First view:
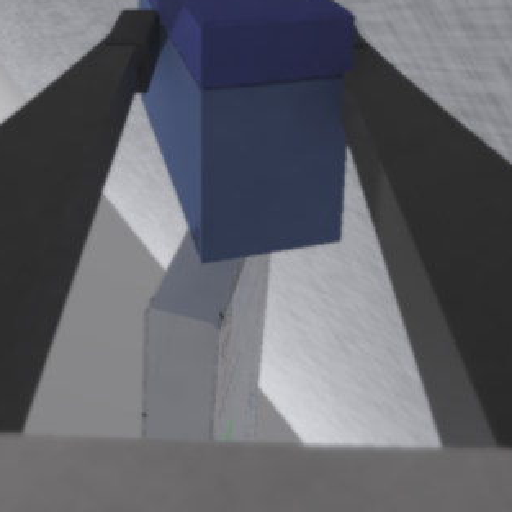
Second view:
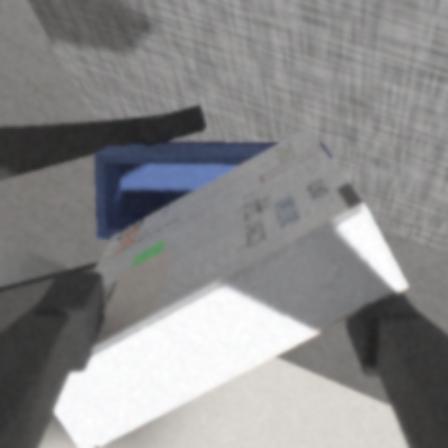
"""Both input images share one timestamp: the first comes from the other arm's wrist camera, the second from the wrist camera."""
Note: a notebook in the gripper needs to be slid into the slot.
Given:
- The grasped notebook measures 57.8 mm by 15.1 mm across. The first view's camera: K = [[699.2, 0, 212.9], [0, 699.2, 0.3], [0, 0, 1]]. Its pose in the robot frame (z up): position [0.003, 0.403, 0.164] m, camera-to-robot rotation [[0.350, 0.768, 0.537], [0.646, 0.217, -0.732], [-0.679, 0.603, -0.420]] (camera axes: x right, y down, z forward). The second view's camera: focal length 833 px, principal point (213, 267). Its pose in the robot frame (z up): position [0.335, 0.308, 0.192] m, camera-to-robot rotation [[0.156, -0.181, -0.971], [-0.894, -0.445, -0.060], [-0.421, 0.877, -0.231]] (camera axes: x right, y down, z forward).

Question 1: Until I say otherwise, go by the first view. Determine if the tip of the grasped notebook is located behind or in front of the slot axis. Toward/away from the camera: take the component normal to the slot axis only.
Behind

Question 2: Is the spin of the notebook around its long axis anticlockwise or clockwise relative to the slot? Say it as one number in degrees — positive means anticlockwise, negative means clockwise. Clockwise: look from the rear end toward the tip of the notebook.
30

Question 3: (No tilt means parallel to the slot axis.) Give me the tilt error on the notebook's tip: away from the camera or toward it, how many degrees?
Toward the camera, 2°

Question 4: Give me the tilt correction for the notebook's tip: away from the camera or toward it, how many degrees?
Away from the camera, 2°

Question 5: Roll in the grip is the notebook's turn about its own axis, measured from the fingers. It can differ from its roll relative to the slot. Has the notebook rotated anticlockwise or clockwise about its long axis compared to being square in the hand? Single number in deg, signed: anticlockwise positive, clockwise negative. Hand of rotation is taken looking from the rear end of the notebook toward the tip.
30
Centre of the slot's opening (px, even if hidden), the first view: (221, 157)
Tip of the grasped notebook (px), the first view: (222, 226)
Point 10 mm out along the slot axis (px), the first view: (221, 198)
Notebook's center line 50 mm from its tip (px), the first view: (211, 397)
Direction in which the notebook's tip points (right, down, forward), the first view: [0.05, -0.95, -0.31]
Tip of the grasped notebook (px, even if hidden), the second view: (222, 207)
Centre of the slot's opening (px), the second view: (212, 199)
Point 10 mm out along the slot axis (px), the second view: (210, 205)
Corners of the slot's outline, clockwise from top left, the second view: (103, 163), (323, 167), (320, 234), (105, 230)
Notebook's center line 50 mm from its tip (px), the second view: (220, 259)
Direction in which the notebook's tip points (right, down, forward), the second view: [0.02, -0.28, 0.96]
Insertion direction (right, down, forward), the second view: [0.06, -0.25, 0.97]
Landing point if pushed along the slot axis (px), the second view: (225, 195)
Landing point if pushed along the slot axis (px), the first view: (222, 148)
